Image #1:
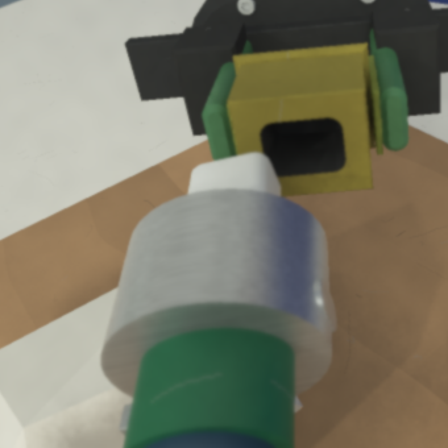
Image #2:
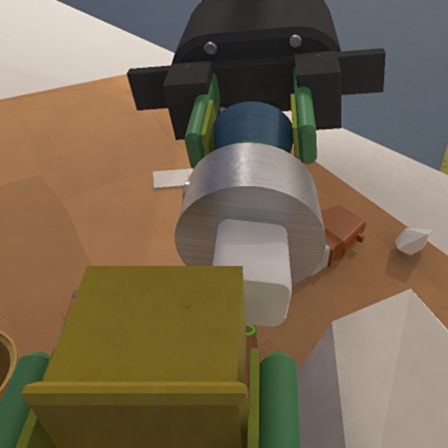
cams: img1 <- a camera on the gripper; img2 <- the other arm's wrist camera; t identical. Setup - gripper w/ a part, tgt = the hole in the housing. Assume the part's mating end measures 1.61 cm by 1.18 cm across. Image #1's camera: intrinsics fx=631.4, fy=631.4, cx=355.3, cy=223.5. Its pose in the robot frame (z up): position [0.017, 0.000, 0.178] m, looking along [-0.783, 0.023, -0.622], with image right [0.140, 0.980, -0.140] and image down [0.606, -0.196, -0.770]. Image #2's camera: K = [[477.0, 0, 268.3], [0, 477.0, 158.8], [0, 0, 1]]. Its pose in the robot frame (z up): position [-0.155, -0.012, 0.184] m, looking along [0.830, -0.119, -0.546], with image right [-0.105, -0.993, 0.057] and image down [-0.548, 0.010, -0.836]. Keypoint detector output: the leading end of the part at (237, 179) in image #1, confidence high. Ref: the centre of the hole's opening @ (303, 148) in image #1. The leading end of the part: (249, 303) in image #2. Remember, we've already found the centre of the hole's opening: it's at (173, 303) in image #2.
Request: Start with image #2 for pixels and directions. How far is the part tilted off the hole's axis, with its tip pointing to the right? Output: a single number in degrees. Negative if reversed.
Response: -1
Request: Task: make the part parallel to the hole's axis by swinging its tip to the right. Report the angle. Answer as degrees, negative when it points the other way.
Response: 1
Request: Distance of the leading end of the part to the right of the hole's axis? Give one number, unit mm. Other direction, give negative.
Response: 14.4
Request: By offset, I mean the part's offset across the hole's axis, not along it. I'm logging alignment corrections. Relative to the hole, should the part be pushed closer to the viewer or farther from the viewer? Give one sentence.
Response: It should be pushed closer to the viewer.
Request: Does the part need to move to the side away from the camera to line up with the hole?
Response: No
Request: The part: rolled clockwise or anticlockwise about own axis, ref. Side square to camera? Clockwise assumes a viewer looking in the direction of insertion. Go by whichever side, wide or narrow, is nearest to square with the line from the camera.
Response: anticlockwise
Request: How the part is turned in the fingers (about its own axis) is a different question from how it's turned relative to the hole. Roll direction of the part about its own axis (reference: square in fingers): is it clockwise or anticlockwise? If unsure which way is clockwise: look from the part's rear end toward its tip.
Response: anticlockwise
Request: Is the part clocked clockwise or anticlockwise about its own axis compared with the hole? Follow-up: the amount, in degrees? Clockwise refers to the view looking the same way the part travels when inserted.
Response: anticlockwise, 9 deg
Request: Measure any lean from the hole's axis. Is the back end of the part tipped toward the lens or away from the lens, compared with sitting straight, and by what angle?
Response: Away from the lens, 12°
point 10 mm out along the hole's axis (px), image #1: (301, 172)
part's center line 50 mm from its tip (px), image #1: (213, 404)
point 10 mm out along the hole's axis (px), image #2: (181, 261)
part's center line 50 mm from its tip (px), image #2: (252, 180)
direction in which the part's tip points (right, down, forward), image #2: [0.02, 0.44, -0.90]
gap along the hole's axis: 3.0 mm
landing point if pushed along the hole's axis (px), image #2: (248, 316)
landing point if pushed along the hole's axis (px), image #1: (238, 171)
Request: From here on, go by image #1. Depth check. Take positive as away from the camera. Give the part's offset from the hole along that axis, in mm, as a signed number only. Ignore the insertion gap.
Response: +8.2
